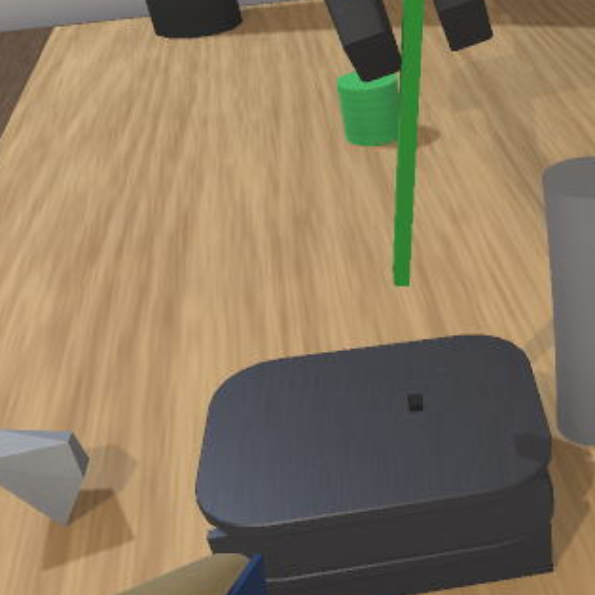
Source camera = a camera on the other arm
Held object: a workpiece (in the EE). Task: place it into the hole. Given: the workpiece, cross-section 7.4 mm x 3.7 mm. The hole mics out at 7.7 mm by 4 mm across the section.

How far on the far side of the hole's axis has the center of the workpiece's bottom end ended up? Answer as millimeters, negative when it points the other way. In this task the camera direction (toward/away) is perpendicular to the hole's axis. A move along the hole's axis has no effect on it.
+2
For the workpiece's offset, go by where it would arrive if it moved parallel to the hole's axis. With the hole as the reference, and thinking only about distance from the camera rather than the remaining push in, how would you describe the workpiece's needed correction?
Closer to the camera
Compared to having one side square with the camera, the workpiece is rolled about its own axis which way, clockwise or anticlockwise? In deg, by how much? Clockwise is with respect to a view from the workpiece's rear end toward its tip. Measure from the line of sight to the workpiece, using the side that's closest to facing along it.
anticlockwise, 4°
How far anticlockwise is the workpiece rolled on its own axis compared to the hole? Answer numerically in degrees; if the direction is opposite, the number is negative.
-1
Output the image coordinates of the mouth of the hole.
(415, 402)
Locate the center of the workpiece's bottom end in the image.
(400, 277)
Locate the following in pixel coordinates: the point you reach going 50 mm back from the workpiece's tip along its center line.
(410, 68)
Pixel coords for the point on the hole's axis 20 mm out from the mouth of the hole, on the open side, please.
(405, 340)
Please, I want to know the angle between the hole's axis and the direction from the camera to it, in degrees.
53°
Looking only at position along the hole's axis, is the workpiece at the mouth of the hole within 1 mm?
no
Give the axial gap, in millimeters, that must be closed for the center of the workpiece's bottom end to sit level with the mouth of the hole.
37 mm
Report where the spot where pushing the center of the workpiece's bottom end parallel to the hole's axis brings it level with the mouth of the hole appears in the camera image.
(419, 398)
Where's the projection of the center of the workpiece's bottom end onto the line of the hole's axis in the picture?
(395, 282)
